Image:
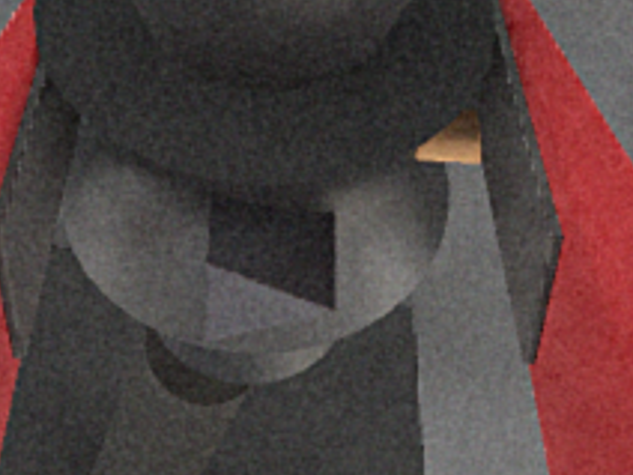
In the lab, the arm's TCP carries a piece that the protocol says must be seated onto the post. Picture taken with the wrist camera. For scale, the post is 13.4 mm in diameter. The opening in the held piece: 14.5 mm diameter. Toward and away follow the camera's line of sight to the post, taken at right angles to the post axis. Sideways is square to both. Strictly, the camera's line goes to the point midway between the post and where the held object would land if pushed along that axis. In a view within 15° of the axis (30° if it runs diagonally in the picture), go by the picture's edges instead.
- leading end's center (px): (248, 289)
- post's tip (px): (203, 347)
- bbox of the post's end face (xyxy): [145, 294, 260, 405]
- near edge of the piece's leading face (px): (208, 377)
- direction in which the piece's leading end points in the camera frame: [-0.05, 0.73, 0.68]
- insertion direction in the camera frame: [-0.27, 0.70, 0.66]
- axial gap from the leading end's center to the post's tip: 14.8 mm
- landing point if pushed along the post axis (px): (216, 355)
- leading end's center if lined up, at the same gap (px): (234, 281)
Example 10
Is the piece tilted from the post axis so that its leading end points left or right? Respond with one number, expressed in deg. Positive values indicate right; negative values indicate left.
12
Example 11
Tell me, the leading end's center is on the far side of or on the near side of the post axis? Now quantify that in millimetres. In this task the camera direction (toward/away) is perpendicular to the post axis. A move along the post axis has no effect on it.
0.1 mm to the near side
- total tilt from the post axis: 13°
